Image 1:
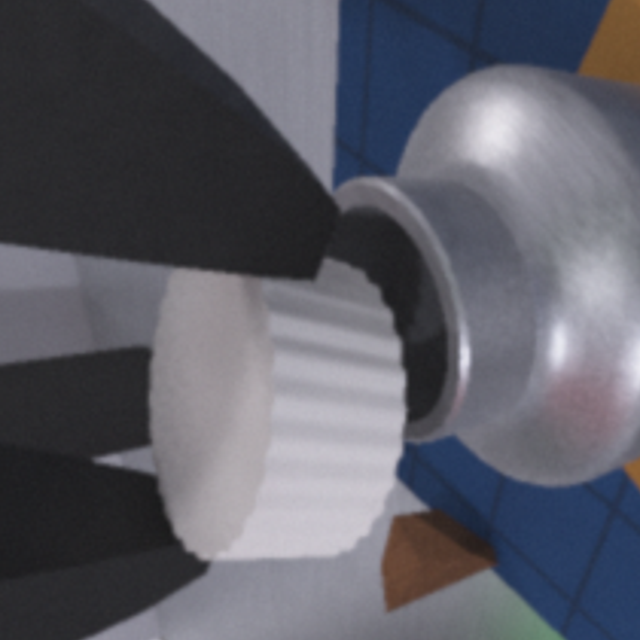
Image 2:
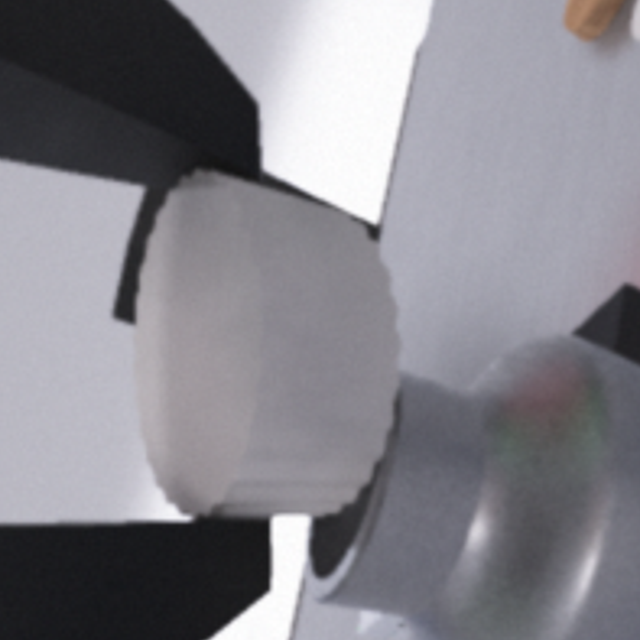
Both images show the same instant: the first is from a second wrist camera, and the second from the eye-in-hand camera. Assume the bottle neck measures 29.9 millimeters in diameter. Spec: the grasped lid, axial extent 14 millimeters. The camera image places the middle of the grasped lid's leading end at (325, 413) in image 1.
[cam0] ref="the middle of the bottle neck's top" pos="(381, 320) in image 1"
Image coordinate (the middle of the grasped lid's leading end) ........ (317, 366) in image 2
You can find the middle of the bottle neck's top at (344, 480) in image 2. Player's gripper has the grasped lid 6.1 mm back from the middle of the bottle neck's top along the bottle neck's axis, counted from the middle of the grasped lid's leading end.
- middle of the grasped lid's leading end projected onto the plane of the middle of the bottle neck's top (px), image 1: (368, 402)
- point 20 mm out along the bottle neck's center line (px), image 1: (205, 347)
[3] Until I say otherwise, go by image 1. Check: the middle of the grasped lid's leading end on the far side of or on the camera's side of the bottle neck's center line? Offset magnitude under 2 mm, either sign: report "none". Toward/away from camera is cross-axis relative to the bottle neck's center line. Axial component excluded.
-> far side
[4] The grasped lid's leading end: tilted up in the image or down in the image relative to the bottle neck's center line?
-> down
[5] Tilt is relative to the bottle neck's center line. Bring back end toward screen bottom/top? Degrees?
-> Toward screen bottom, 20°
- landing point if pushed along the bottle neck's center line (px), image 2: (368, 384)
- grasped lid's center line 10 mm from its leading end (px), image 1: (239, 402)
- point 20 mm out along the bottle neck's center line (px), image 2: (152, 429)
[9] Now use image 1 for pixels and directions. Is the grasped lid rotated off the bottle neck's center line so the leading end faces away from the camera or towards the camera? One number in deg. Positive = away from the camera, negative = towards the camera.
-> +1
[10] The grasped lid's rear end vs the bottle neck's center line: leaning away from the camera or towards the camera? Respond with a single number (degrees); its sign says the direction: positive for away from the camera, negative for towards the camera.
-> -1
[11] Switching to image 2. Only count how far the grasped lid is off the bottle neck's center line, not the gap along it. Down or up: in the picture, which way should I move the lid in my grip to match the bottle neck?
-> down
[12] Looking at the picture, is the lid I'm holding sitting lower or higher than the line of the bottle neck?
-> higher
